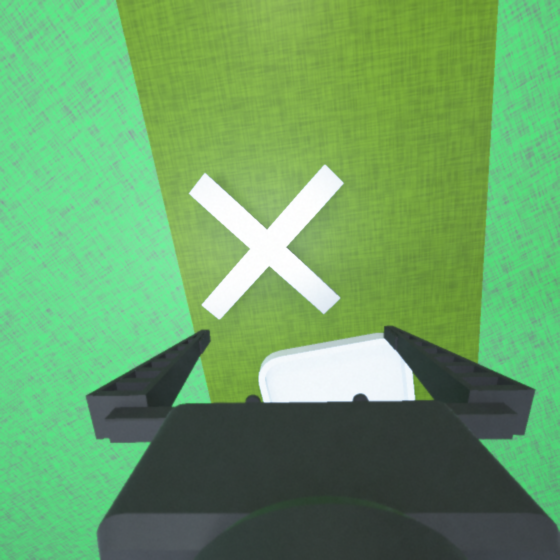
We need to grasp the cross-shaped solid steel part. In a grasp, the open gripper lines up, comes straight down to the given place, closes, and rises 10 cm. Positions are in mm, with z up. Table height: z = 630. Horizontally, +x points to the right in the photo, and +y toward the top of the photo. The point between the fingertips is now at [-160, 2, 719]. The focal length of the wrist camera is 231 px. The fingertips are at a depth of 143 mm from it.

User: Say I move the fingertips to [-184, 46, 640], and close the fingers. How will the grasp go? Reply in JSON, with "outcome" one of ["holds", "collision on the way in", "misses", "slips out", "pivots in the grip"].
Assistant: {"outcome": "holds"}
